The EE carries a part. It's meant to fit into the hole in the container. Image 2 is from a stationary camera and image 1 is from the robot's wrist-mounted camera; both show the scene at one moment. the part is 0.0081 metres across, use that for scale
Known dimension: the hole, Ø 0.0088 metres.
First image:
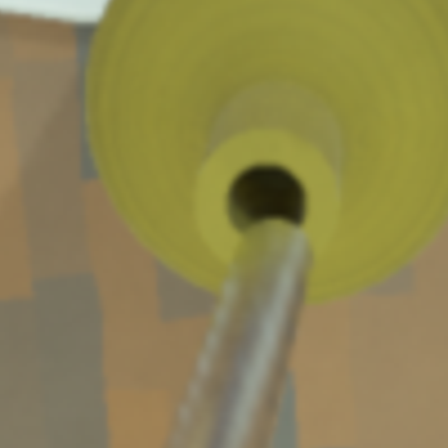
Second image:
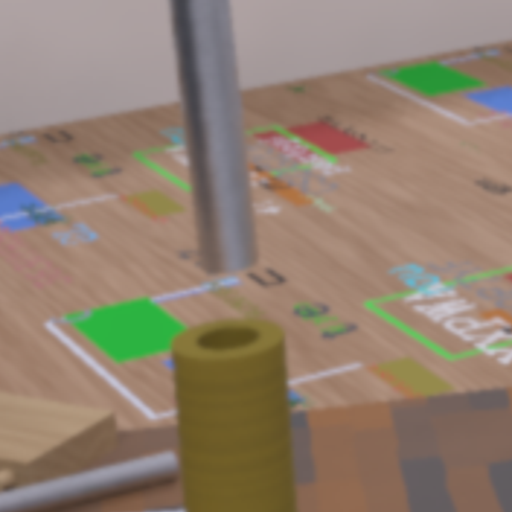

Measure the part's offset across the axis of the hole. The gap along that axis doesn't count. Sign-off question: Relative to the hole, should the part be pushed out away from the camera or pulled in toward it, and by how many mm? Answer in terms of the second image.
Out away from the camera, 3.1 mm

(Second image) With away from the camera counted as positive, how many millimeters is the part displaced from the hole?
-3.1 mm

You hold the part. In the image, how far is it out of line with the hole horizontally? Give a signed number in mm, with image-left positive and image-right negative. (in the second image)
-1.0 mm

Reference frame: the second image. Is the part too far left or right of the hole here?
right

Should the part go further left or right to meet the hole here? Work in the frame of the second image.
left

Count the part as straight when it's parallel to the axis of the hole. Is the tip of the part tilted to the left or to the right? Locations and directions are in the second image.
The tip is tilted to the right.

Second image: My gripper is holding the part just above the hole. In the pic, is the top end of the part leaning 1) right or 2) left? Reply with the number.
2
